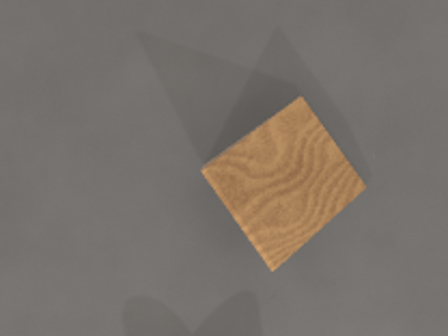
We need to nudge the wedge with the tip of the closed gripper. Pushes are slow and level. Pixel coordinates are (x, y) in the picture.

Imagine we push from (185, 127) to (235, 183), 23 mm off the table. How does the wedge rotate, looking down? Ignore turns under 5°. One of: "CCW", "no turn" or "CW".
CCW
